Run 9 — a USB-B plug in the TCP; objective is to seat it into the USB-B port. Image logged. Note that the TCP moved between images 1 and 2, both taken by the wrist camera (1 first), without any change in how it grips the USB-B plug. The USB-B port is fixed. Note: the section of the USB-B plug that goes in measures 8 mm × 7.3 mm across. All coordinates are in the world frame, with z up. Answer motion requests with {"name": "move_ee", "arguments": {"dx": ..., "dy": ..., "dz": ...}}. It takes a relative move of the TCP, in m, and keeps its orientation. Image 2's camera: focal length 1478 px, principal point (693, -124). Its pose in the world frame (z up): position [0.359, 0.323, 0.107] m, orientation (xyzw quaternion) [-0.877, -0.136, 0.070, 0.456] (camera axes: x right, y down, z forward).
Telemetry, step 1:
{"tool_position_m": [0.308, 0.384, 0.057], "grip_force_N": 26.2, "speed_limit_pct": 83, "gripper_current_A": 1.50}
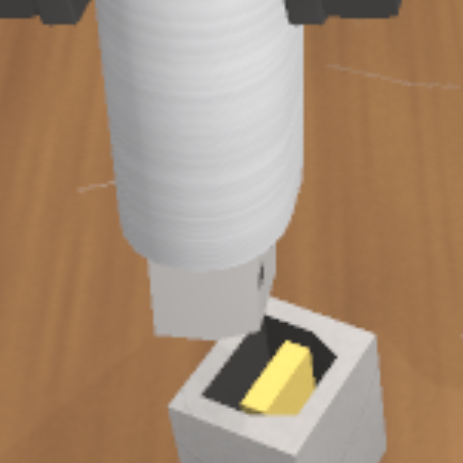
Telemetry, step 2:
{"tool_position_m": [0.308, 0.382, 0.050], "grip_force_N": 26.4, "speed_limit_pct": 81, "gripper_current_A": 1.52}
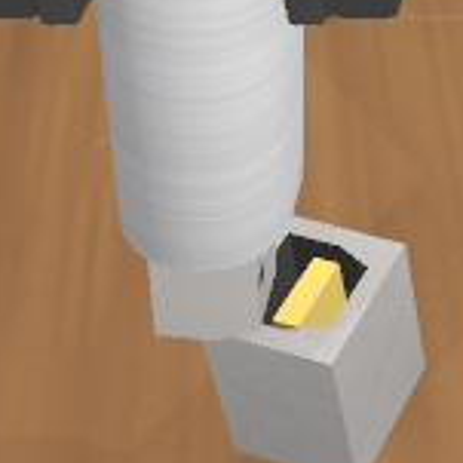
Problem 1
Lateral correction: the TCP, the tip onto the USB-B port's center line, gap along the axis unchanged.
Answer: {"name": "move_ee", "arguments": {"dx": 0.005, "dy": 0.004, "dz": 0.000}}
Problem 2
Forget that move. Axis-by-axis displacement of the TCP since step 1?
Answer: [0.000, -0.002, -0.007]
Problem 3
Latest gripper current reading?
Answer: 1.52 A
